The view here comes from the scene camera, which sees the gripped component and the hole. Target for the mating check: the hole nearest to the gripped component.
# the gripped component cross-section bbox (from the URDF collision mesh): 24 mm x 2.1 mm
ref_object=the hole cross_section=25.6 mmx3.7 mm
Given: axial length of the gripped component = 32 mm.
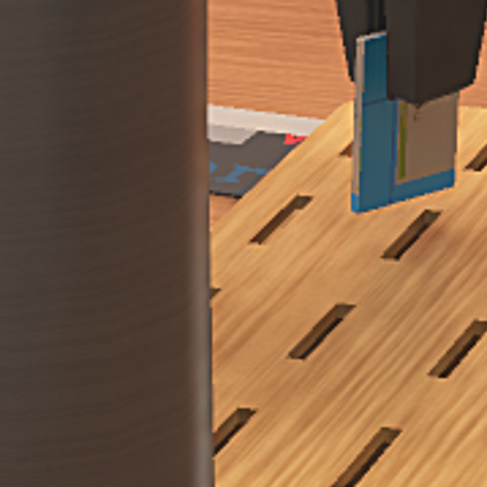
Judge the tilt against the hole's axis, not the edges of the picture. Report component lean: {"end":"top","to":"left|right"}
{"end":"top","to":"right"}

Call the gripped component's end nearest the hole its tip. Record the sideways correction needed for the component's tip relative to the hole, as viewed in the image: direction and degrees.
Right, 2°

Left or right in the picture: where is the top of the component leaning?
Right

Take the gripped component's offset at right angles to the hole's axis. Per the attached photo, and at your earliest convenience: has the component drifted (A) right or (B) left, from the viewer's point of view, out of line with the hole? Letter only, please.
B

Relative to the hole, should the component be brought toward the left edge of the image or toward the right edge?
It should be brought toward the right edge.

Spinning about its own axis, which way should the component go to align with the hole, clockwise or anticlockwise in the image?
It should go anticlockwise.
